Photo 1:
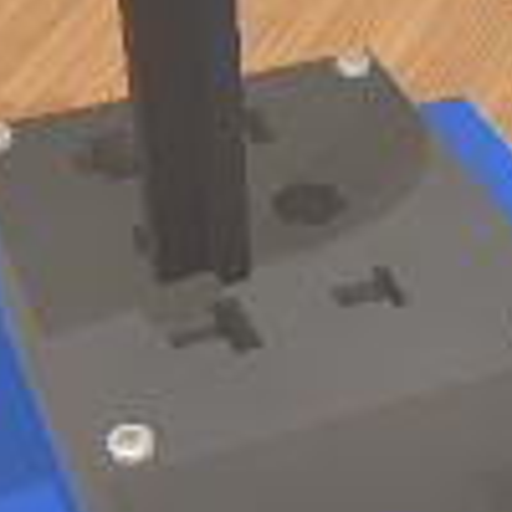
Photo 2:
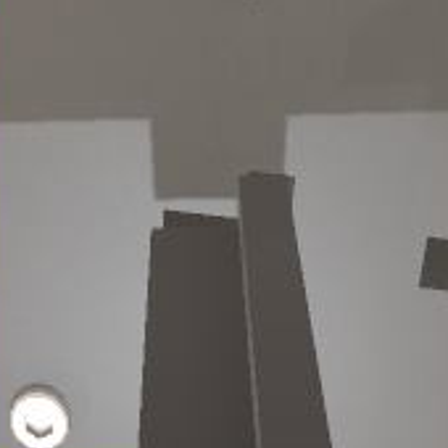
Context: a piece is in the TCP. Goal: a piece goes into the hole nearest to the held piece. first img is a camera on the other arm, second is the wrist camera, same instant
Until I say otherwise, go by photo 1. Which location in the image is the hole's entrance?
(210, 331)

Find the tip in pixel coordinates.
(193, 266)

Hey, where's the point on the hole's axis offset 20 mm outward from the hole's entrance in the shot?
(199, 224)

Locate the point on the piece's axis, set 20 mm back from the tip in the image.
(184, 156)

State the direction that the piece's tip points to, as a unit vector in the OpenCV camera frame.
[-0.06, 0.63, 0.77]

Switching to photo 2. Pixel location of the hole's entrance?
(225, 238)

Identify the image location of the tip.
(218, 248)

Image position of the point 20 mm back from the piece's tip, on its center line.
(222, 329)

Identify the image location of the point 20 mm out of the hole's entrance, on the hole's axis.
(230, 296)

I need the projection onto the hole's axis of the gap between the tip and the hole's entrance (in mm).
11.5 mm

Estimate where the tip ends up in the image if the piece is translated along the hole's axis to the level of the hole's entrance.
(216, 218)

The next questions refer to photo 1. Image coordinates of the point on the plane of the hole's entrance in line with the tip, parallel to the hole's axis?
(200, 326)

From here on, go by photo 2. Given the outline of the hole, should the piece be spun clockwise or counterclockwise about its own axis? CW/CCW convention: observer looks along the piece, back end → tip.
Clockwise

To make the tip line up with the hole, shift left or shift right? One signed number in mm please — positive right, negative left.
+0.8

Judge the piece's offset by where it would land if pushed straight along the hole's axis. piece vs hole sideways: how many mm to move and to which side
0.8 mm, right

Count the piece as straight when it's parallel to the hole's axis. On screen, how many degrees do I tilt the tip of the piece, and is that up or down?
4.0°, down

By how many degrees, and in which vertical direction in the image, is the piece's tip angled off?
4.0° up

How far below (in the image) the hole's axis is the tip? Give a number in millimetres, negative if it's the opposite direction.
-1.9

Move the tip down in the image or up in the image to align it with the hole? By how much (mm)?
Down, 1.9 mm
